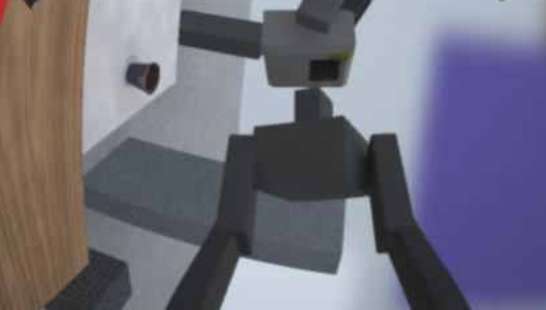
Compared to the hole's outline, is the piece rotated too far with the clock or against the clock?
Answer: against
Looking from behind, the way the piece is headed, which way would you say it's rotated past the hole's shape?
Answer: Counterclockwise.
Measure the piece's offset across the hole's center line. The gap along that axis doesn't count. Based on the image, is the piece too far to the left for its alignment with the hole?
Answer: Yes
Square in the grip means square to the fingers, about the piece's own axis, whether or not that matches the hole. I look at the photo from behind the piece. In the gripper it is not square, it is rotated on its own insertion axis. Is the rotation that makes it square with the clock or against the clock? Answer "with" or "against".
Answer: with
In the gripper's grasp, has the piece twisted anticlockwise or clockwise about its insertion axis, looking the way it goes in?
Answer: Anticlockwise
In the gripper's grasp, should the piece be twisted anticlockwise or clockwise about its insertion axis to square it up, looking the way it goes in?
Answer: Clockwise
